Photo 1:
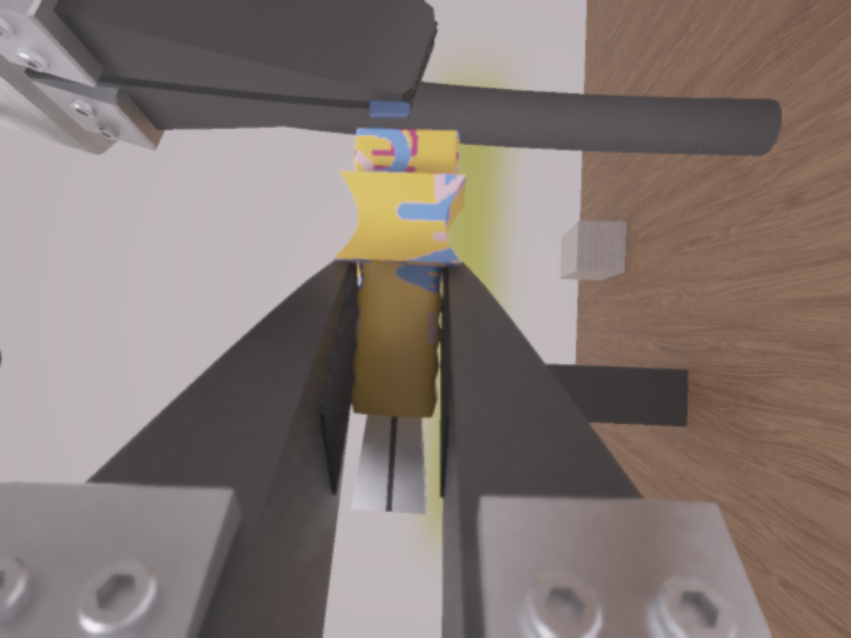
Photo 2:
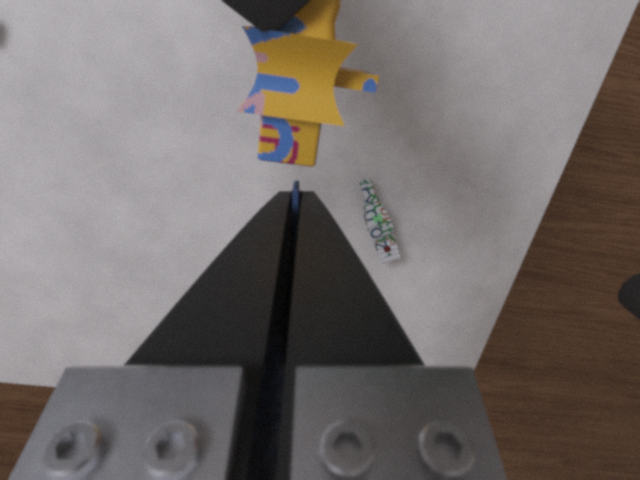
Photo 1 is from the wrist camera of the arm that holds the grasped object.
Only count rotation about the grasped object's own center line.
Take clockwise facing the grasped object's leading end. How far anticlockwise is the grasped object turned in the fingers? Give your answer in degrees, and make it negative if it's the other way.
-3

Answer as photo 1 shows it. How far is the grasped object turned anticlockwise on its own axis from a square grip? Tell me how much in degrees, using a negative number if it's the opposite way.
+3

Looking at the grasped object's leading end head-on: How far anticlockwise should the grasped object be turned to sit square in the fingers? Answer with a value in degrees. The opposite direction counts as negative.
+3

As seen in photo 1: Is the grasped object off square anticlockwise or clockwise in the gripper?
Anticlockwise
